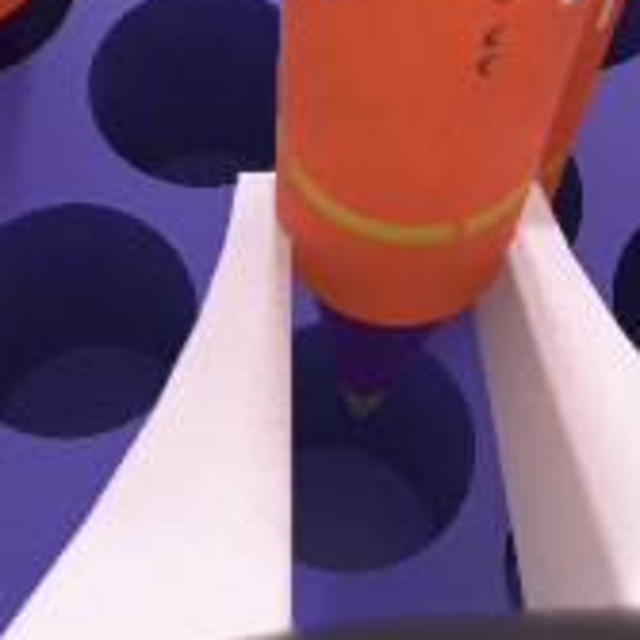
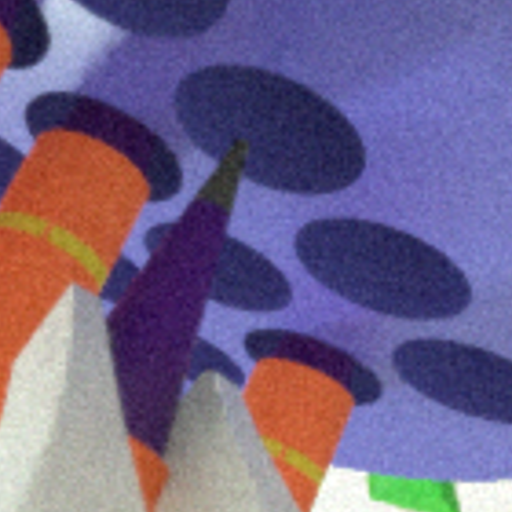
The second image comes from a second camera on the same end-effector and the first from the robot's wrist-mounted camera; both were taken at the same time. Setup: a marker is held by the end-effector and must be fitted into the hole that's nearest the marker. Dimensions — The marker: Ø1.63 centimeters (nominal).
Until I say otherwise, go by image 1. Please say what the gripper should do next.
Shift the marker 2.8 mm towards the camera. Then push it straight in.
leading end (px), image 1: [360, 408]
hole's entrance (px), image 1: [345, 441]
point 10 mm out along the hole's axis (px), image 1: [352, 402]
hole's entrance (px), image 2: [267, 133]
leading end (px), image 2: [242, 142]
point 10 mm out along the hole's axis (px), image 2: [232, 204]
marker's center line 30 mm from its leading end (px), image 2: [134, 366]
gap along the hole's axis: 1.1 mm
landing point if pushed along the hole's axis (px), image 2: [246, 135]
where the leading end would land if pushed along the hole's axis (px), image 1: [359, 413]
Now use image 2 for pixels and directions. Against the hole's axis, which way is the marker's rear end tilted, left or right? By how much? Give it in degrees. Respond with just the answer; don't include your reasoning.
right, 0.2 degrees
